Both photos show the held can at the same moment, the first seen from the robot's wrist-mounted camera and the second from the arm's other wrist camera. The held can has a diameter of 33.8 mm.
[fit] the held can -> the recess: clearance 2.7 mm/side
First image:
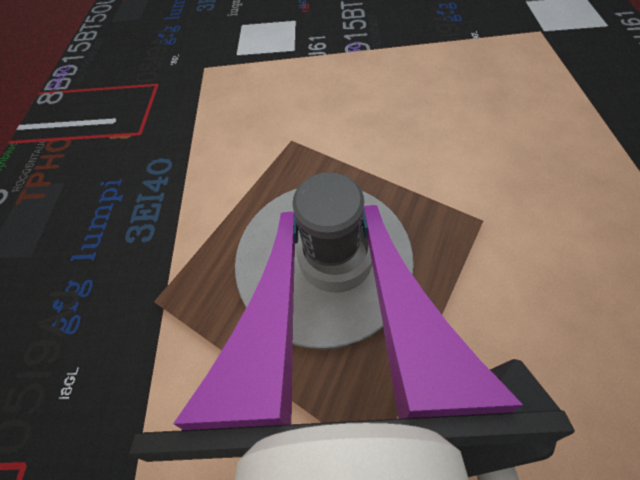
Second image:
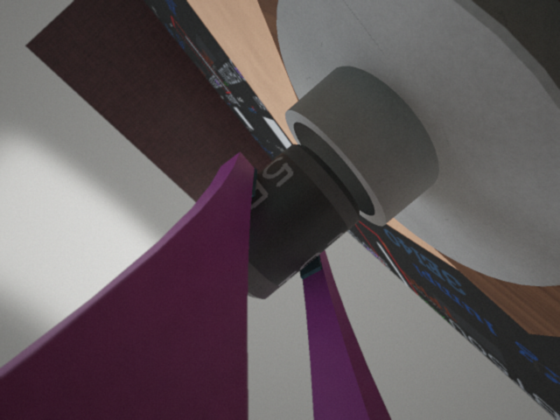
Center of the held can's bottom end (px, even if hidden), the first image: (331, 240)
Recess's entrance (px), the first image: (335, 243)
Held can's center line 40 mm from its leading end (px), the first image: (328, 202)
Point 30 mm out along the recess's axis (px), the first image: (333, 217)
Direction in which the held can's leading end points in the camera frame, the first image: [0.07, 0.46, 0.88]
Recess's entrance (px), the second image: (332, 170)
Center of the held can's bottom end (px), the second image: (328, 179)
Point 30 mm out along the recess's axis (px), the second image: (263, 229)
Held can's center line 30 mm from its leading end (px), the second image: (261, 237)
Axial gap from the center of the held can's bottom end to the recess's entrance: 2.5 mm
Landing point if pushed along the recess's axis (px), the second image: (334, 174)
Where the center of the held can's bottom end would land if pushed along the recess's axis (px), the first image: (331, 242)
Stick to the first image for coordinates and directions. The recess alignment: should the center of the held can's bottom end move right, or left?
Right
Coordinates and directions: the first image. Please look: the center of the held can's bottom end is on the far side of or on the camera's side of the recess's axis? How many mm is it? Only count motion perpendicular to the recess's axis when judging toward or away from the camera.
Far side, 0.9 mm
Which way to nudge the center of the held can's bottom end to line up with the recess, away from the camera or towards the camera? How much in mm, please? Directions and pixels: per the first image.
Towards, 0.9 mm
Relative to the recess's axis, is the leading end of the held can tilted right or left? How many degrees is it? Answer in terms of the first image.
0°
